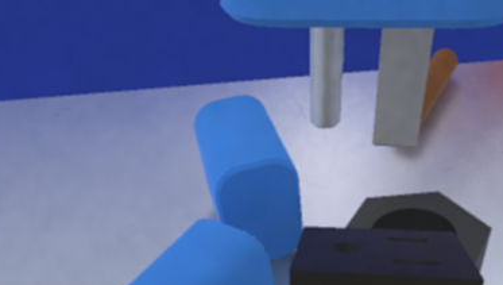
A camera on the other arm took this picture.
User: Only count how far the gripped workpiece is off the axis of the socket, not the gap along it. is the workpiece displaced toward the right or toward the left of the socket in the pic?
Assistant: toward the left
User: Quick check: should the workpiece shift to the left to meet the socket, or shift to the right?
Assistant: It should shift to the right.
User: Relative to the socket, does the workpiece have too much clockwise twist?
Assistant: Yes.
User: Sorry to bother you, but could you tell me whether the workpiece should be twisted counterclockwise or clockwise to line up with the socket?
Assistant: Counterclockwise
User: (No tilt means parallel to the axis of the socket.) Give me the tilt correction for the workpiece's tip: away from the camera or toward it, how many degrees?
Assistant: Toward the camera, 19°
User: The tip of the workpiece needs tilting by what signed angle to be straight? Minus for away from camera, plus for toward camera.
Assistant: +19°
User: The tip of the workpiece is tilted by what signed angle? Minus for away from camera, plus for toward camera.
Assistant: -19°
